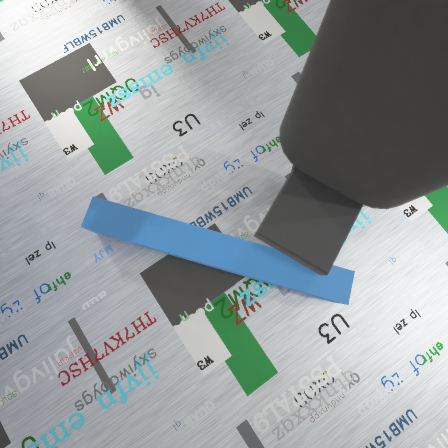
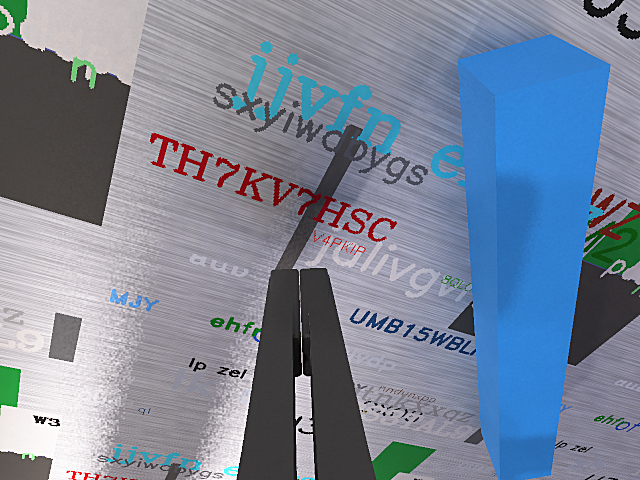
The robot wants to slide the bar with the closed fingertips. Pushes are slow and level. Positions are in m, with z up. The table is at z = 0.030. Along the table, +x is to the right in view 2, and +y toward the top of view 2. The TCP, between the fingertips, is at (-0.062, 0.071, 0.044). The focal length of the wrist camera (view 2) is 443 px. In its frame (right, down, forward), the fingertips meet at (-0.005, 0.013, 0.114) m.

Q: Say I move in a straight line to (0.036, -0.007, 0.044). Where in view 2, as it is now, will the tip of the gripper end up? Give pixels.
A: (566, 428)

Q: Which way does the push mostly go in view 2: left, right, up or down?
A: right

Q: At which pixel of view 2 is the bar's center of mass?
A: (517, 327)

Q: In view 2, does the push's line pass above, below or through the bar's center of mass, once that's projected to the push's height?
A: Below it

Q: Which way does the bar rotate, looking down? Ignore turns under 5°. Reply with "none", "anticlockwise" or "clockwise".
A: anticlockwise

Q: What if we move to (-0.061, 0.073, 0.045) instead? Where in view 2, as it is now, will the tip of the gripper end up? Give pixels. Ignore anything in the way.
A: (303, 284)

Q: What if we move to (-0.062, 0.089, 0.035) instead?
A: (296, 208)
